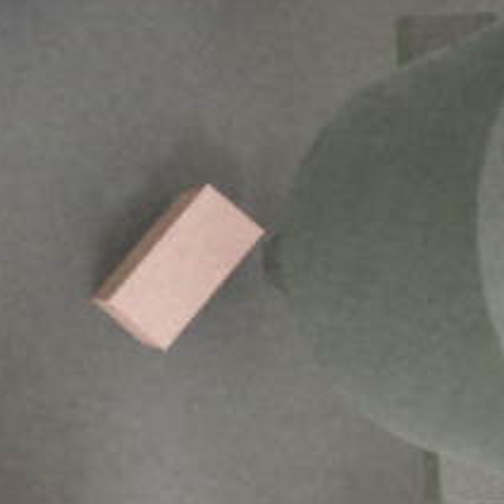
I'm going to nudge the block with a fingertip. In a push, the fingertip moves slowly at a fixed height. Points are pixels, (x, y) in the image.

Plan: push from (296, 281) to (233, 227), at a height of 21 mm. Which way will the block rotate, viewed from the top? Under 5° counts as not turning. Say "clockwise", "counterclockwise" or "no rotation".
counterclockwise
